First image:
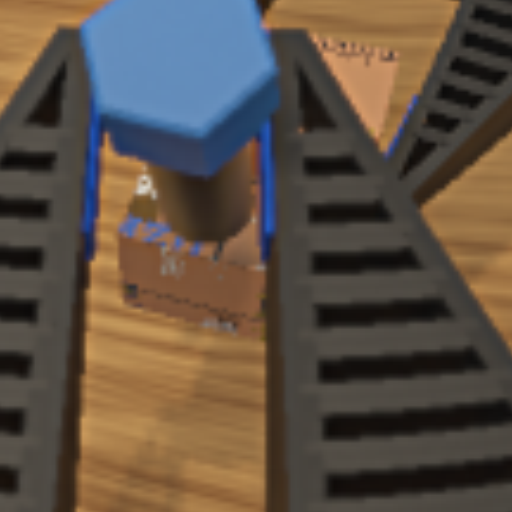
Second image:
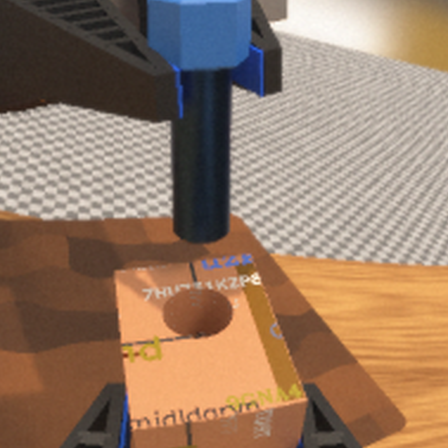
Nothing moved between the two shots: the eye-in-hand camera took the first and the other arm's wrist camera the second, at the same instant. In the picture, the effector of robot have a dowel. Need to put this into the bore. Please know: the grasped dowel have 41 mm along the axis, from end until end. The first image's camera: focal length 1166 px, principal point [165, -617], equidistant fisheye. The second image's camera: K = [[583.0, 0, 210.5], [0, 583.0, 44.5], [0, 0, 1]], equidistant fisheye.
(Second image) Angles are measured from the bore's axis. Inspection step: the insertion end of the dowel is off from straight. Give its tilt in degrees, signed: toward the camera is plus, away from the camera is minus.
9°

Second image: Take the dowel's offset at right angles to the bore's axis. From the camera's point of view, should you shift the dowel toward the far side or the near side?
The near side

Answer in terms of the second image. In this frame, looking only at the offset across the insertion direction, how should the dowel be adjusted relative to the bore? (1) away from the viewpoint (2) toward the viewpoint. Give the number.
2

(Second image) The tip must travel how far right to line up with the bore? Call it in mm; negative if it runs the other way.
-1
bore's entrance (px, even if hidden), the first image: [254, 170]
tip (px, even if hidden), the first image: [208, 205]
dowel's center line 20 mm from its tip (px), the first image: [195, 141]
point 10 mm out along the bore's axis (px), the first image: [260, 130]
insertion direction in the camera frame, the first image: [0.00, 0.92, 0.40]
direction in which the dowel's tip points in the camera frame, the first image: [0.09, 0.85, 0.52]
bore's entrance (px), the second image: [197, 312]
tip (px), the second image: [201, 232]
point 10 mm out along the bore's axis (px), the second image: [196, 270]
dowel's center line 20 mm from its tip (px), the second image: [200, 125]
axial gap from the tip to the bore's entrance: 9 mm
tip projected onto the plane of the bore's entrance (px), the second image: [202, 269]
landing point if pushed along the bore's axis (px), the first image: [206, 238]

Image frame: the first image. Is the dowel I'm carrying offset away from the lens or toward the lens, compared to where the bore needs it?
It's offset toward the lens.

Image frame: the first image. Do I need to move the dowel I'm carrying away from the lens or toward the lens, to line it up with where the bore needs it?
I need to move it away from the lens.
